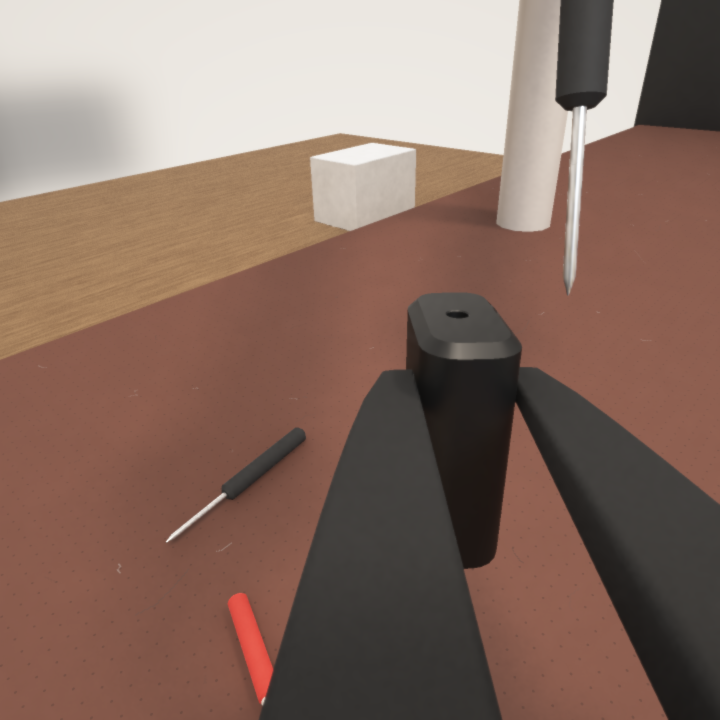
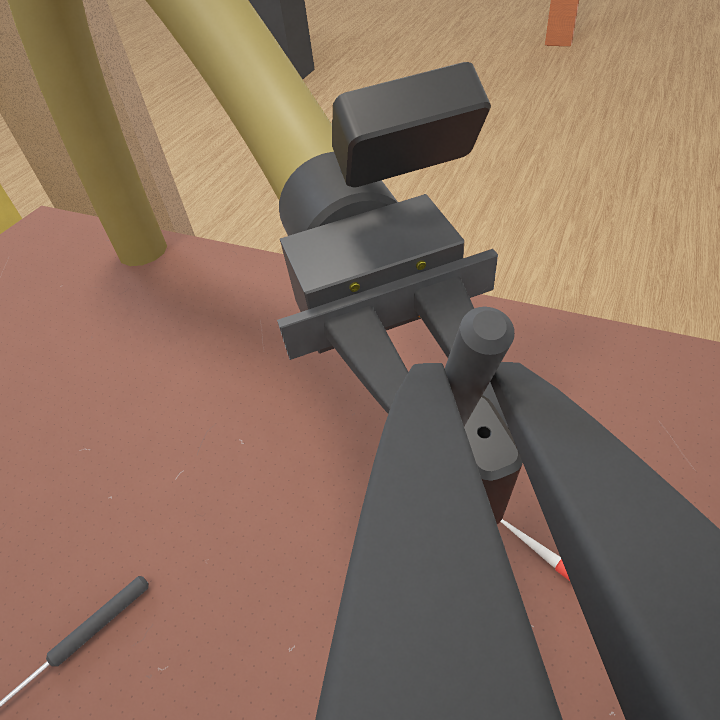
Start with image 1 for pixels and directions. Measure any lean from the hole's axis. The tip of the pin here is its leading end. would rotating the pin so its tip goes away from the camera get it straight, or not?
yes
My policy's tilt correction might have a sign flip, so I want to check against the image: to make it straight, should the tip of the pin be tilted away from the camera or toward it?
The tip should be tilted away from the camera.
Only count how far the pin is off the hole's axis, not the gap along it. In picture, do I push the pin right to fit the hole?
No
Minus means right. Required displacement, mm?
23.4 mm
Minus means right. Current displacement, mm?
-23.4 mm
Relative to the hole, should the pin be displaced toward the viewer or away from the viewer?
Toward the viewer
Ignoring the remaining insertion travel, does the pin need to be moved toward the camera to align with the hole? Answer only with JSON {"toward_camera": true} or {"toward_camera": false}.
{"toward_camera": true}
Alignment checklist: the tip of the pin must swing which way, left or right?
left
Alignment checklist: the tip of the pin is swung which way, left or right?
right
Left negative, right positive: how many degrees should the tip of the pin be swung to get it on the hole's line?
-4°
